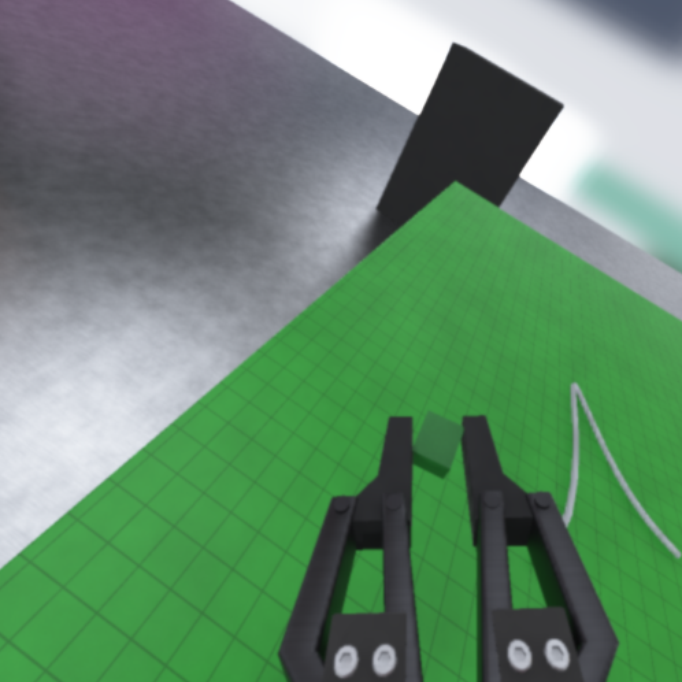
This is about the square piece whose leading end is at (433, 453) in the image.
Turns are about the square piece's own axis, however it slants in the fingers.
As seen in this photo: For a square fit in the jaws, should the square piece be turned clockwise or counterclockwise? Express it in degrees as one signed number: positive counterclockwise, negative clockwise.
24

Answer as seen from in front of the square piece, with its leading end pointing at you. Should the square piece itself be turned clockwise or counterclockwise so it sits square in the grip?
Clockwise

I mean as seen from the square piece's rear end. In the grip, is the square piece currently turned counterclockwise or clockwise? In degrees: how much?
Clockwise, 24°

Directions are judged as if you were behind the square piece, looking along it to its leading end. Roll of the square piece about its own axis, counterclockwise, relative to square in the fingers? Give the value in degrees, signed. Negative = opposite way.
-24
